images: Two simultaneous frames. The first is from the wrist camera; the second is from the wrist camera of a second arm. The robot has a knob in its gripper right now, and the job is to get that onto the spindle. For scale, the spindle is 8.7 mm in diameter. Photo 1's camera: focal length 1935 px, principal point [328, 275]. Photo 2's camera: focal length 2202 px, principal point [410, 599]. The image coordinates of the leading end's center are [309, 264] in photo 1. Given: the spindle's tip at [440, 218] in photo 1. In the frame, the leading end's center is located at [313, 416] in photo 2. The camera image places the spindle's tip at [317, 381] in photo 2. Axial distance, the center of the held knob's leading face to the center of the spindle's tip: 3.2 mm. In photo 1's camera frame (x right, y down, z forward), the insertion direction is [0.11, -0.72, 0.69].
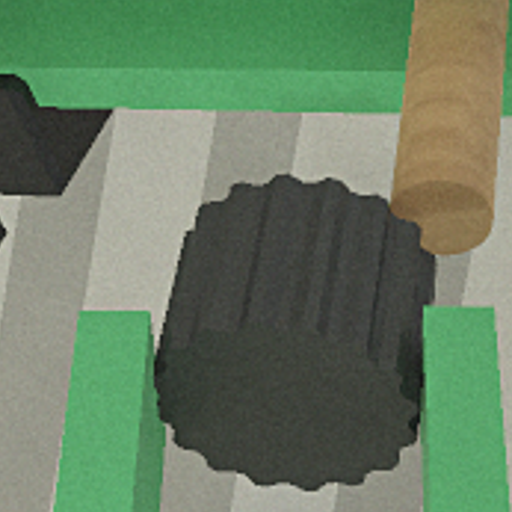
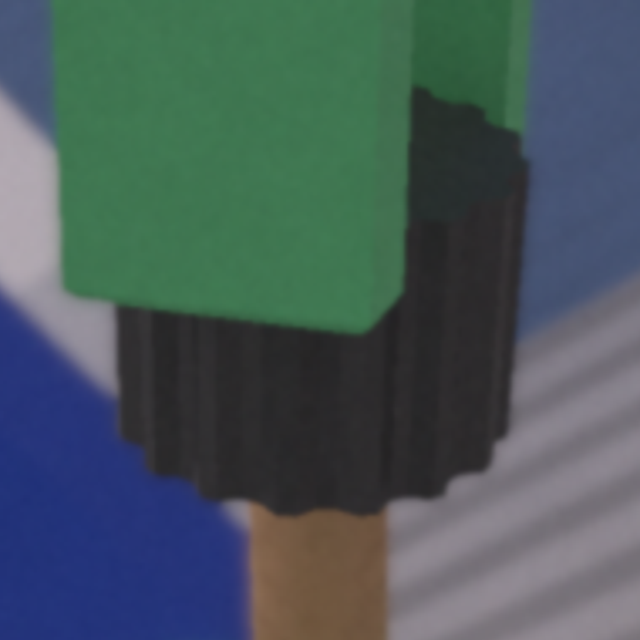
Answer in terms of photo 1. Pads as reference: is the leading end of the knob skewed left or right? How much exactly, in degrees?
right, 7°
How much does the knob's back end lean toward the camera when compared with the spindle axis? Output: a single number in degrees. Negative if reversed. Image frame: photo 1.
-3
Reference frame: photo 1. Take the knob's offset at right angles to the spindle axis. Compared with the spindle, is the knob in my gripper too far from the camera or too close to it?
It's too far from the camera.
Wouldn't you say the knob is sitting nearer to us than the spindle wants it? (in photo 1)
No
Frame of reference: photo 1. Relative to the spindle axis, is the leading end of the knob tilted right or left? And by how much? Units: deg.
right, 1°
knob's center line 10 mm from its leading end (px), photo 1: [293, 356]
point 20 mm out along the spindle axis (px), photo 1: [422, 401]
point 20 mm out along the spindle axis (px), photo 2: [313, 52]
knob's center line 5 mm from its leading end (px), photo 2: [315, 334]
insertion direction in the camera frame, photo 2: [-0.01, 0.85, 0.52]
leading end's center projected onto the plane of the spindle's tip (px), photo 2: [314, 469]
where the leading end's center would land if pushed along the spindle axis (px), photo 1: [314, 237]
